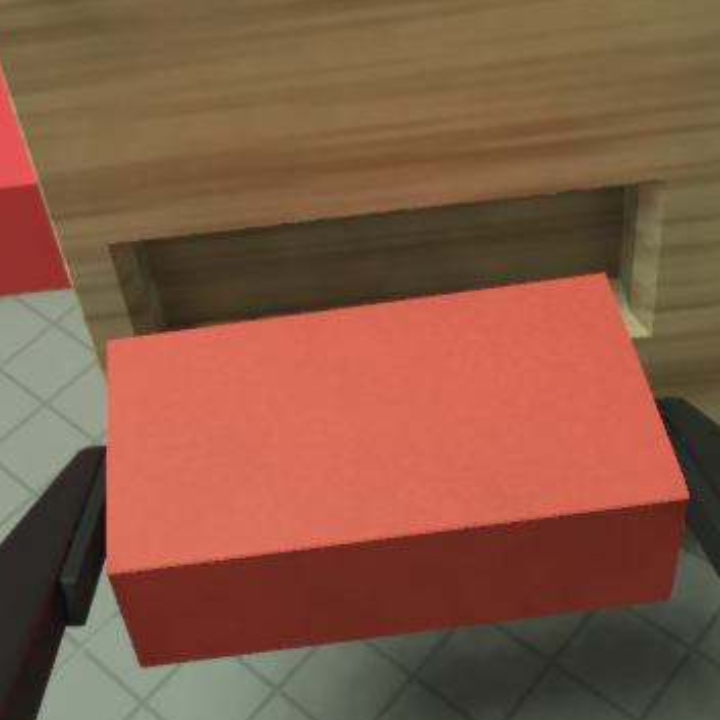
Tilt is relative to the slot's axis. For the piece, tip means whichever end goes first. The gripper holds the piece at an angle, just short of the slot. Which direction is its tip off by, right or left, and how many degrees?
Left, 3 degrees
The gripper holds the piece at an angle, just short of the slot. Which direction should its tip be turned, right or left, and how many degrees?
Right, 3 degrees
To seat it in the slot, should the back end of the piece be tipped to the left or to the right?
left
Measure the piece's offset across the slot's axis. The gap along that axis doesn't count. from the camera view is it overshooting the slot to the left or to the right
to the left
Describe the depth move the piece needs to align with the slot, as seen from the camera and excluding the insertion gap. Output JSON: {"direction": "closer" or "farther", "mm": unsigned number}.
{"direction": "closer", "mm": 2.1}
